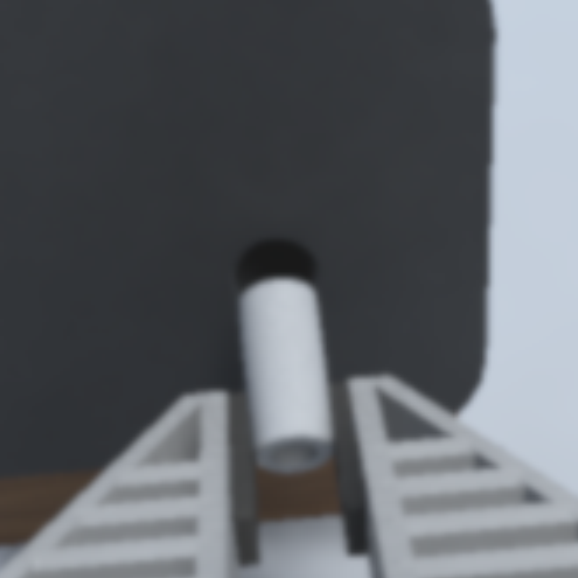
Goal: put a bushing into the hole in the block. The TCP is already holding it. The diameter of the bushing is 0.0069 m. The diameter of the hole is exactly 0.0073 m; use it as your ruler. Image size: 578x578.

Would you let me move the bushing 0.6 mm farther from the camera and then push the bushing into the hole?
Not yet. That move goes the wrong way. Tilt the bushing's back end 22.9° closer to the camera, pivoting on its tip. Move the bushing 0.6 mm closer to the camera. Then push it straight in.

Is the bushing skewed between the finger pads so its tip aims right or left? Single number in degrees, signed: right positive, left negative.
-0.9
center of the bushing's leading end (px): (277, 302)
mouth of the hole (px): (275, 277)
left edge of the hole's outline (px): (235, 281)
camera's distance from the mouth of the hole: 12.1 cm
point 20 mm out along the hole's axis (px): (287, 411)
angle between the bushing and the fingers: 22.9°
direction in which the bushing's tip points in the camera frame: [-0.08, -0.89, 0.46]
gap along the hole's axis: 3.2 mm
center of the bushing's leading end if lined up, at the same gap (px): (276, 296)
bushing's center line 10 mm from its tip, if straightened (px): (283, 368)
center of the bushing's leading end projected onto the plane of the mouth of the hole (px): (275, 283)
